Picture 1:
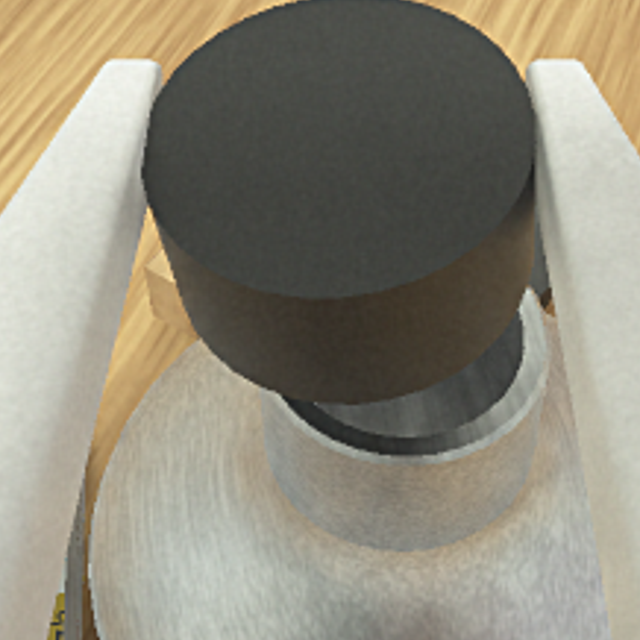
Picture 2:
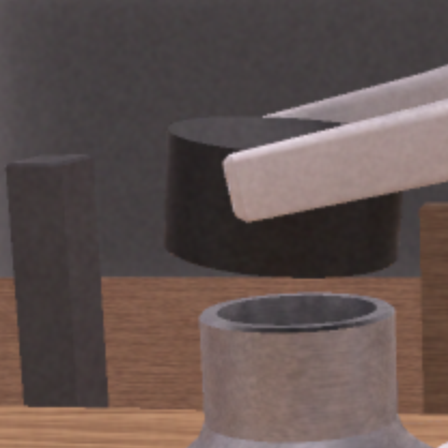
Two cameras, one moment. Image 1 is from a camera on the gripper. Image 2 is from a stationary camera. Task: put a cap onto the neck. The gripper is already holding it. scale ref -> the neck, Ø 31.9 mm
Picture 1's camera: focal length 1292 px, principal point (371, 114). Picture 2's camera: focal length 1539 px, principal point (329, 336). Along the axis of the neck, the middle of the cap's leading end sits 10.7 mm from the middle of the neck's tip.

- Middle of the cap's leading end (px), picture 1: (354, 246)
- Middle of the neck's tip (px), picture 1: (403, 331)
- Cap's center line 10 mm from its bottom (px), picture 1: (345, 186)
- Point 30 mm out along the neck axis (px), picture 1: (411, 133)
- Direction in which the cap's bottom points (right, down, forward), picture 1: [0.08, 0.66, 0.75]
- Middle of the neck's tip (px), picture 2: (297, 309)
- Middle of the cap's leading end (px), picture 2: (281, 250)
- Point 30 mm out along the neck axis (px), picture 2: (289, 124)
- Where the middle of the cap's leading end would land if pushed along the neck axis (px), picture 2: (283, 316)
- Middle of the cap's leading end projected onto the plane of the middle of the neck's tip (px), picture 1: (354, 310)

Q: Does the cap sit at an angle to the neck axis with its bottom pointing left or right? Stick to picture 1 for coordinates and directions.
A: Right

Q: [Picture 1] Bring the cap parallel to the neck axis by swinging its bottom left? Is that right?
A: Yes

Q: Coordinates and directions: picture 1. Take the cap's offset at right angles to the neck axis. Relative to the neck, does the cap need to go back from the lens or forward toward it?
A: Forward toward the lens, 2.8 mm.

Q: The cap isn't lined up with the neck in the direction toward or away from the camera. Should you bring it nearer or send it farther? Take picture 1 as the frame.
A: Nearer

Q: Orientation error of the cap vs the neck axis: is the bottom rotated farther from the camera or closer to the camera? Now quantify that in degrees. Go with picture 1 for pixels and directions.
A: 5° farther

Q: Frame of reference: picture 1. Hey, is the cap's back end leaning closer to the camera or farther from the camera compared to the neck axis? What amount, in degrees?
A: 5° closer

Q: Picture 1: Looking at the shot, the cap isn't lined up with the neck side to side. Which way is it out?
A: Left

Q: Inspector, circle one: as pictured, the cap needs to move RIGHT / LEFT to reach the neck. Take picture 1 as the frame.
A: Right

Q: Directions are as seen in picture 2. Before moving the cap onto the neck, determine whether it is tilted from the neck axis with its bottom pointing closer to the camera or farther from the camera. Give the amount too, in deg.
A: 4° farther

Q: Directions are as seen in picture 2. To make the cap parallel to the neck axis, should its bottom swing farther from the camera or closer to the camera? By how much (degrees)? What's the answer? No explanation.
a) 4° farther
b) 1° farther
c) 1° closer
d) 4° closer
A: d

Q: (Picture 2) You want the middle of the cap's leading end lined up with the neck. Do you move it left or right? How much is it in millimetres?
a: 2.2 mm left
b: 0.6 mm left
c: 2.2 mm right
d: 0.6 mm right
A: c
